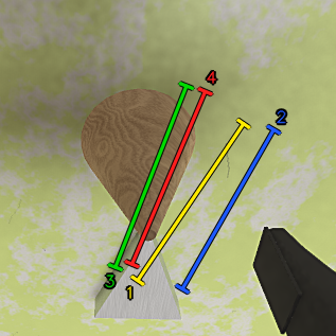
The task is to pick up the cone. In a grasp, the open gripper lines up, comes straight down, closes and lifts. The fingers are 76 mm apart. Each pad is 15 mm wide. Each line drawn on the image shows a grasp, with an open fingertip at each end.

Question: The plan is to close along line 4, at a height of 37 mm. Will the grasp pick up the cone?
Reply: Yes.
